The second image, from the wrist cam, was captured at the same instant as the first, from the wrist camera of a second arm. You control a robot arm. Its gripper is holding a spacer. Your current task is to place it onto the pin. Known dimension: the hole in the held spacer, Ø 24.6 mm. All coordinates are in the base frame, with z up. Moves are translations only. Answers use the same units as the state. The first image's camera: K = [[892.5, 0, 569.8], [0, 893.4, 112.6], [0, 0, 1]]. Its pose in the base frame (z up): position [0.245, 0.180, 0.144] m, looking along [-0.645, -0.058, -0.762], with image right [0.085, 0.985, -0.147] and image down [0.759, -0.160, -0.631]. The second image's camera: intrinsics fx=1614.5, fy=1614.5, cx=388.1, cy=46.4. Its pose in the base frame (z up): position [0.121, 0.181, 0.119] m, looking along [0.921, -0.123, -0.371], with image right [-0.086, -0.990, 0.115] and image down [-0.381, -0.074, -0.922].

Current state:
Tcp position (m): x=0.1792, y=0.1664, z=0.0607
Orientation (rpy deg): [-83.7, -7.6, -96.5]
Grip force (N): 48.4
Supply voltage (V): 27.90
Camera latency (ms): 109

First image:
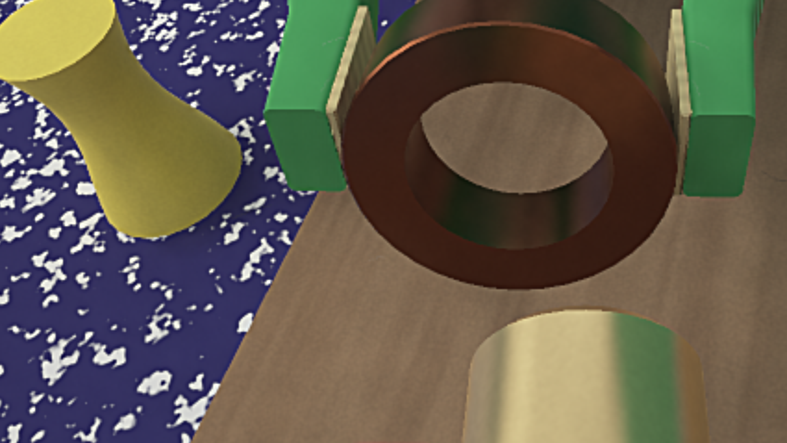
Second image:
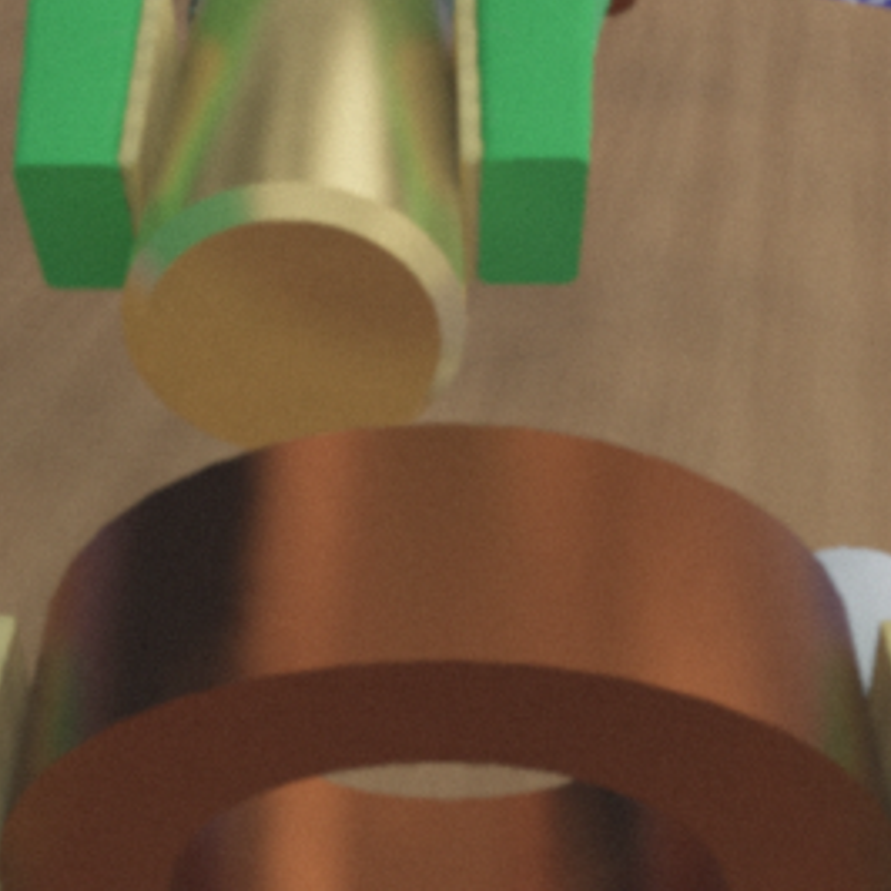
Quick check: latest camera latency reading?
109 ms

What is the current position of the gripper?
x=0.1792, y=0.1664, z=0.0607

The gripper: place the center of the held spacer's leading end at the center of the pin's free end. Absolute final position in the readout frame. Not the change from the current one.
x=0.2050, y=0.1733, z=0.0629
